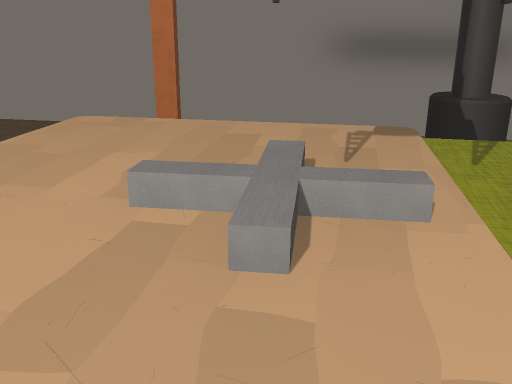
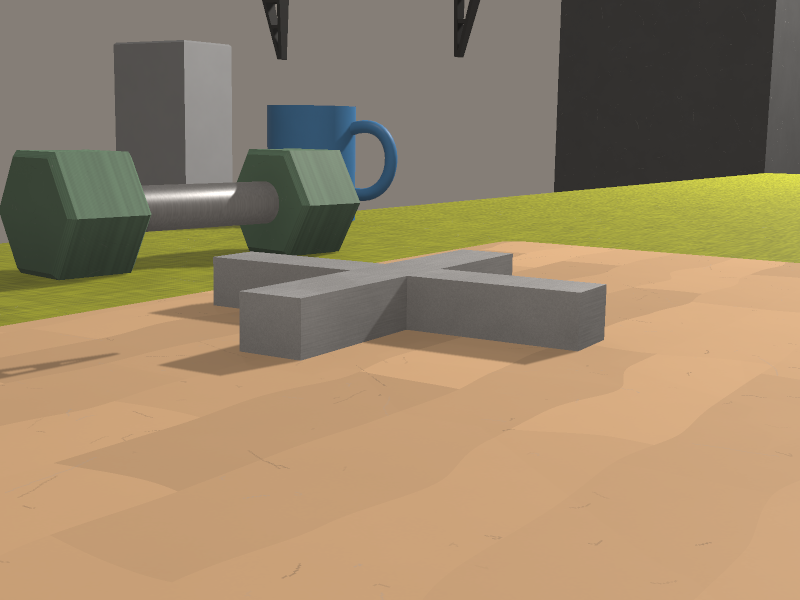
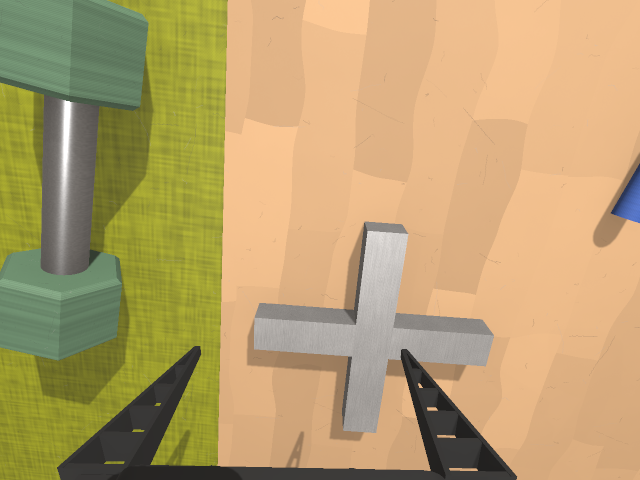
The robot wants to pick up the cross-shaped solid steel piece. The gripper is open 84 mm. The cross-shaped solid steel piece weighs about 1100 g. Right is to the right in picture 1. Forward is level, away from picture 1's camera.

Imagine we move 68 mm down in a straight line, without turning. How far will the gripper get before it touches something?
All the way
